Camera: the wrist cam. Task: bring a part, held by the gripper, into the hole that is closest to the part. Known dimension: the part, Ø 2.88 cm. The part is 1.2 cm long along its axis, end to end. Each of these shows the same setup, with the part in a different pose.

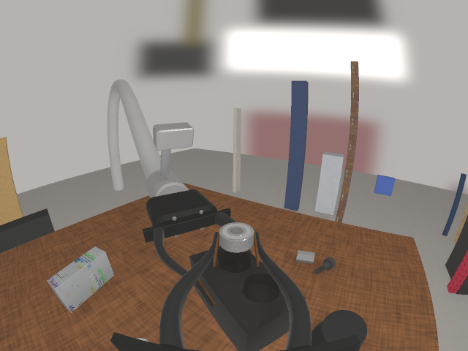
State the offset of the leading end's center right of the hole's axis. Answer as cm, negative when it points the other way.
0.1
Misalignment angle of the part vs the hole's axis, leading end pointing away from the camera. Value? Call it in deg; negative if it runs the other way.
0
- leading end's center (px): [236, 242]

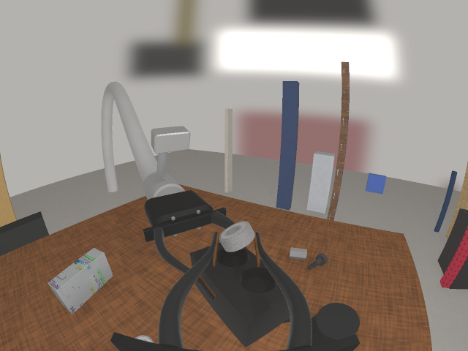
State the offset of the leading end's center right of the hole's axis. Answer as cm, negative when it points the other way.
0.6
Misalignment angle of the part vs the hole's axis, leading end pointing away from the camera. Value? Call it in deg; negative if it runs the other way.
-9
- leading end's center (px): [239, 241]

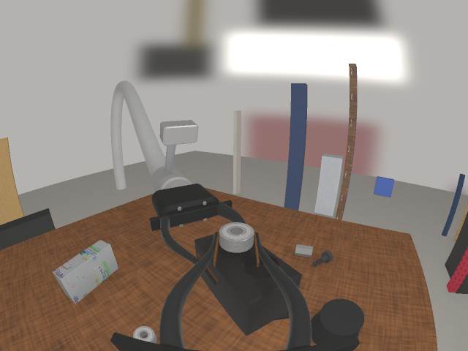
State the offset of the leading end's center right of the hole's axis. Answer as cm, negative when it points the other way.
0.0
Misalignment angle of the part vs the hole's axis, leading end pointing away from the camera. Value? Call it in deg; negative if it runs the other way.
2
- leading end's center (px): [236, 242]

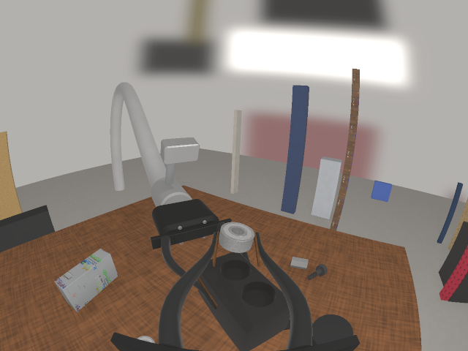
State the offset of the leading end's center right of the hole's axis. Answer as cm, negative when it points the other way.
-0.2
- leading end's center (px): [235, 242]

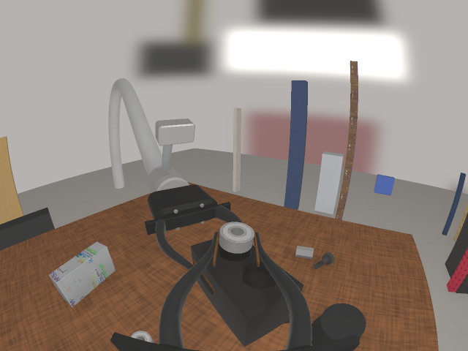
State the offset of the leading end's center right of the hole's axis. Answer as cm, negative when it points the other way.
0.1
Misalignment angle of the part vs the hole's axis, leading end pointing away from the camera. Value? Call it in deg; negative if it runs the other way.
4
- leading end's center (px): [235, 242]

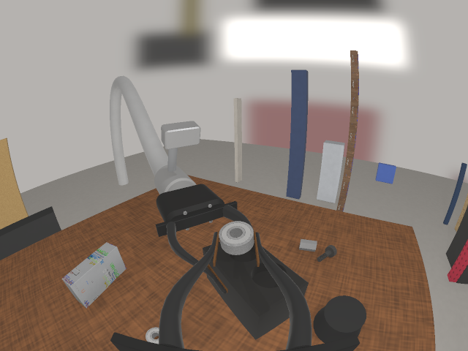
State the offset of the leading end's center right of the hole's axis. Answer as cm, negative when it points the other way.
-0.6
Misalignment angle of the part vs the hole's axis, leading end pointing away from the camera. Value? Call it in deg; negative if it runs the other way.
10
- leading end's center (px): [237, 241]

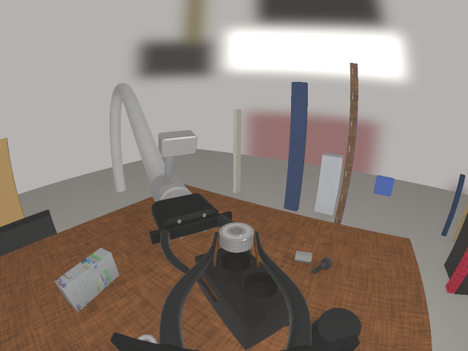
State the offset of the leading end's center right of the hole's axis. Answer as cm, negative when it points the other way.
0.0
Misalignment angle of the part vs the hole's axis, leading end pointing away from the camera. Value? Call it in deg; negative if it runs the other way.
0
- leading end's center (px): [236, 242]

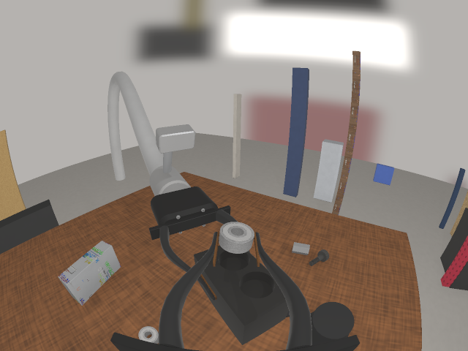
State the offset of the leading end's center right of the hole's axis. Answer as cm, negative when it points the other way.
0.1
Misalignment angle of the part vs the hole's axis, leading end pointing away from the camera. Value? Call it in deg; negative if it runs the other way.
0
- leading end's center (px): [235, 242]
